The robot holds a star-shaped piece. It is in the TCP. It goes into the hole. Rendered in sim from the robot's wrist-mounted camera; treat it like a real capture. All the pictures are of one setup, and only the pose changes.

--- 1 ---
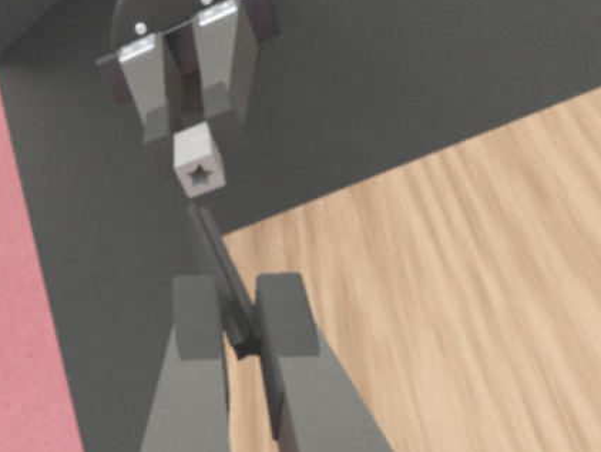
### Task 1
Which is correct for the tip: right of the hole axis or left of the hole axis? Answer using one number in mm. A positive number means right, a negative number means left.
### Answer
-3
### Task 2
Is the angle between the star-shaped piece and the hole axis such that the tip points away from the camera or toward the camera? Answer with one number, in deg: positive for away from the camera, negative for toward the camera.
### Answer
2
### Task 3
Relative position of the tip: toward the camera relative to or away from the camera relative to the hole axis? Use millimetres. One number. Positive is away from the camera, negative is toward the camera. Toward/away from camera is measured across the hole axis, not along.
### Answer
-6
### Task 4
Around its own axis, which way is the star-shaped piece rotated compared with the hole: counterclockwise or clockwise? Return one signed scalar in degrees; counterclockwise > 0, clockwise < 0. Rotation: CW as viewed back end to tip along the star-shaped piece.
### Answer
-1
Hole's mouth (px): (200,176)
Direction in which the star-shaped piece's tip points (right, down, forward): [-0.19, -0.56, 0.81]

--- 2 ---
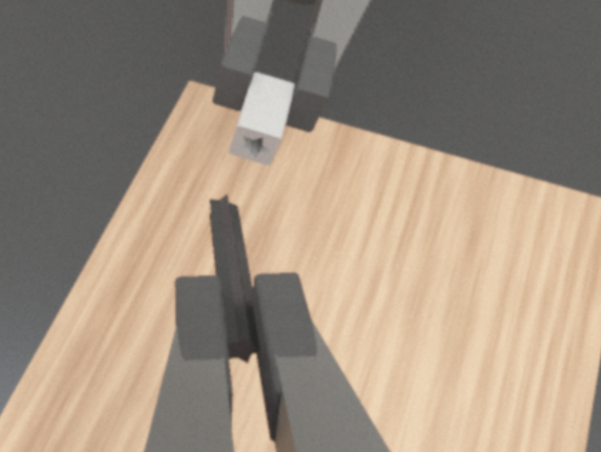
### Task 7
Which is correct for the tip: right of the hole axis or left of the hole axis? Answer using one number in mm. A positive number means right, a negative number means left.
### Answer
-4
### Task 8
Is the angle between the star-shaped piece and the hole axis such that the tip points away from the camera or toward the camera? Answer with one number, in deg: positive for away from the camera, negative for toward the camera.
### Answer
22
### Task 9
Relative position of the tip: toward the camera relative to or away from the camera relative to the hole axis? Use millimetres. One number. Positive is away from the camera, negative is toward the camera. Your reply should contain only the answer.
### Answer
4
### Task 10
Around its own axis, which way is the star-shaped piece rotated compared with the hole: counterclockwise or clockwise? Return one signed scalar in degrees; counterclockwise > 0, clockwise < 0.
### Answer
12
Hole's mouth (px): (254,146)
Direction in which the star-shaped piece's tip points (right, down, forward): [0.00, -0.62, 0.79]

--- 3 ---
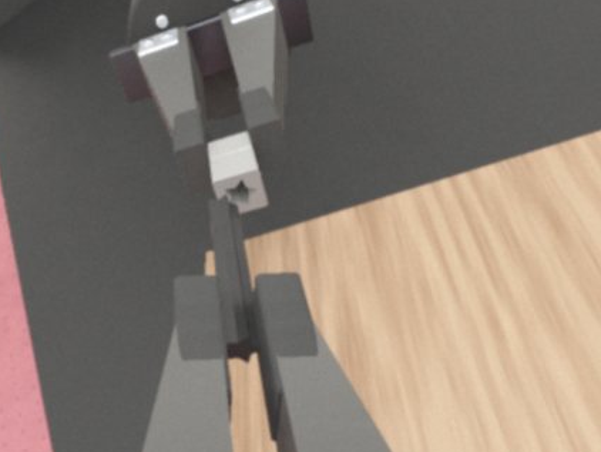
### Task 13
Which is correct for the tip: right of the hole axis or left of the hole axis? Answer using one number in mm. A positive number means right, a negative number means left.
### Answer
-6
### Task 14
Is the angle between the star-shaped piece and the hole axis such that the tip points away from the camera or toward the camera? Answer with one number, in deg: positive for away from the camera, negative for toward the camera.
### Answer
0
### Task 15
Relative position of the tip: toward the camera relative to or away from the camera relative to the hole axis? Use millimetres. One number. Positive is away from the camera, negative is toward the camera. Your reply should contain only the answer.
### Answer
0
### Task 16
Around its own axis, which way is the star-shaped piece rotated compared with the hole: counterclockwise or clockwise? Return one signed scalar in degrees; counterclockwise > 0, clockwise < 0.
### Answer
-14
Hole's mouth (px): (240,194)
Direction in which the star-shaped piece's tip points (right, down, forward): [0.00, -0.62, 0.79]

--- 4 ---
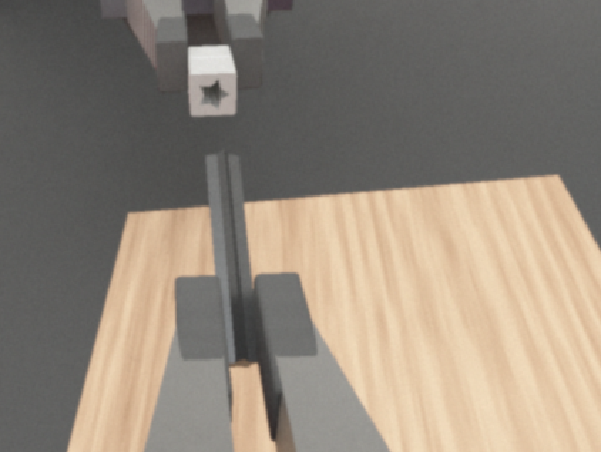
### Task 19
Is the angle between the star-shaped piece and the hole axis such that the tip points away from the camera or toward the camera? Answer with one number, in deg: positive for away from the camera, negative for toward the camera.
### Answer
-27
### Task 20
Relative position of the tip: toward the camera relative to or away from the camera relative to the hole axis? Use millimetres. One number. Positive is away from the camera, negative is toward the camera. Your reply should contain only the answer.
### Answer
5
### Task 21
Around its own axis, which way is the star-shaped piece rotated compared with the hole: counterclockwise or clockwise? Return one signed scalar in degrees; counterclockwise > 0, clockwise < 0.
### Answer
13
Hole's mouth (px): (213,94)
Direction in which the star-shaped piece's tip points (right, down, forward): [-0.04, -0.90, 0.43]

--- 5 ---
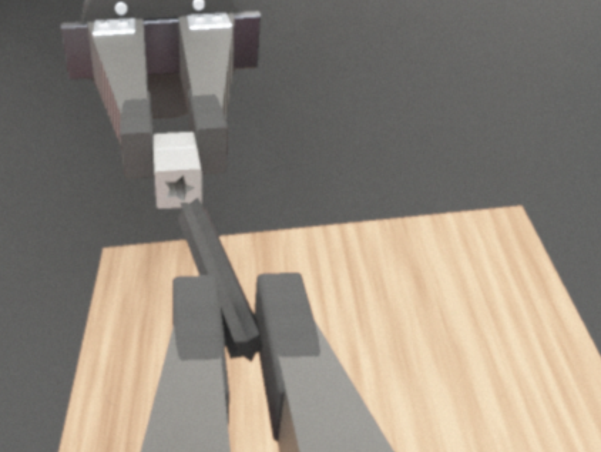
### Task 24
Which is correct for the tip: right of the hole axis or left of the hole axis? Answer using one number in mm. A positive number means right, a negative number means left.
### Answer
3
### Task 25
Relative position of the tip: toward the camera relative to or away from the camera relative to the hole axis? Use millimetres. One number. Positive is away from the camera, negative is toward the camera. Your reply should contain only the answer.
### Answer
1
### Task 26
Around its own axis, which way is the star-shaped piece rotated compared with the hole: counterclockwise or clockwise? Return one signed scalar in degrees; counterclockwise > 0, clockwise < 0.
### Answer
-8
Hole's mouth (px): (178,189)
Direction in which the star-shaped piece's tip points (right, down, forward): [-0.19, -0.59, 0.78]

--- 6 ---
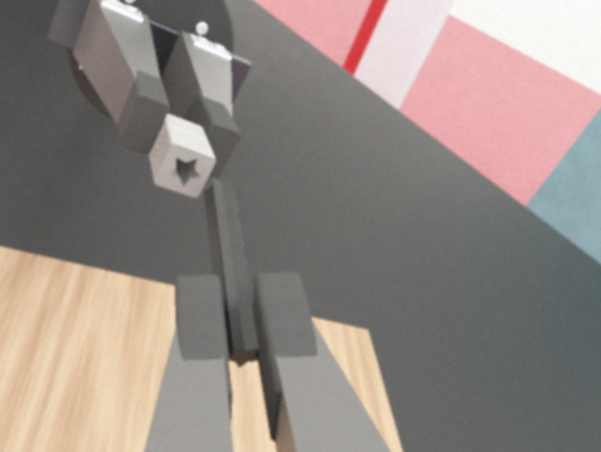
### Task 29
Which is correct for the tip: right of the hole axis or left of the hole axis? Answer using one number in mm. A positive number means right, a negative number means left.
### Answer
7
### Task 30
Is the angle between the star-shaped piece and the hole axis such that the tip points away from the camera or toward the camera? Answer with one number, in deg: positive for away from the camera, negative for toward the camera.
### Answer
-12
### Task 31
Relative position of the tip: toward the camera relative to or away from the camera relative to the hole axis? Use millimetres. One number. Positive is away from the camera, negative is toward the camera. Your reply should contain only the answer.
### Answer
7
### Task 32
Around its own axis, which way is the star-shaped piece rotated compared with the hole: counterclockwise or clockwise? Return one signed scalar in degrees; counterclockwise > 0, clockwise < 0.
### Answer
2
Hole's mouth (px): (185,171)
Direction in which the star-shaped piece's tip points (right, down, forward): [-0.03, -0.74, 0.67]

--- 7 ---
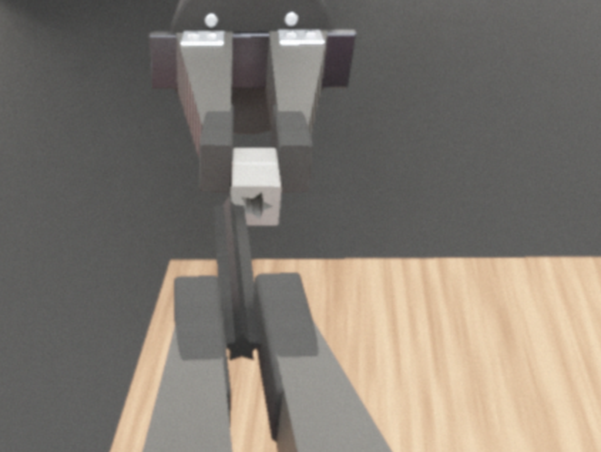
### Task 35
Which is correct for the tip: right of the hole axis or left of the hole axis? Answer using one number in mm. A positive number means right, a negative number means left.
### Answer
-7
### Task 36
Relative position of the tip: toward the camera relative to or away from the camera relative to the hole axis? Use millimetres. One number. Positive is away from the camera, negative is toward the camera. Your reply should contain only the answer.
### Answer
1
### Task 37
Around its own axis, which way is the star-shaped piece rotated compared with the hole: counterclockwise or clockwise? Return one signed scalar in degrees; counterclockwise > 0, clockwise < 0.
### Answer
19
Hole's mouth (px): (255,206)
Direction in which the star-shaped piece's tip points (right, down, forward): [0.03, -0.59, 0.81]

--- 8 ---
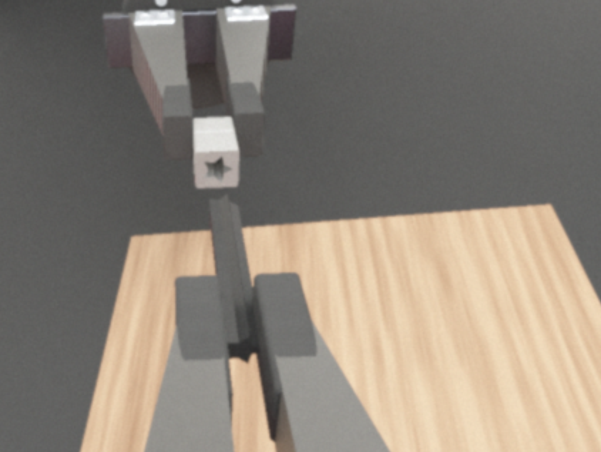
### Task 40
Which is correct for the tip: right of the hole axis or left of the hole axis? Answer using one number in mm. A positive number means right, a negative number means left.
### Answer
0
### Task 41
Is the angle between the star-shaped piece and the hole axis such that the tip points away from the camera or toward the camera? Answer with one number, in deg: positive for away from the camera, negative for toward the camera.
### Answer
0
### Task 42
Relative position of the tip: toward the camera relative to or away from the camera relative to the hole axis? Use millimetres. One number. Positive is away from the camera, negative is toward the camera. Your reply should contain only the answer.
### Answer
0
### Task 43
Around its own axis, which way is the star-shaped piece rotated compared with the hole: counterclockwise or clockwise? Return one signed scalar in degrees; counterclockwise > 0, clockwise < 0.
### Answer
0
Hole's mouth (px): (216,169)
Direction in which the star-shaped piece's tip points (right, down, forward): [0.00, -0.62, 0.79]
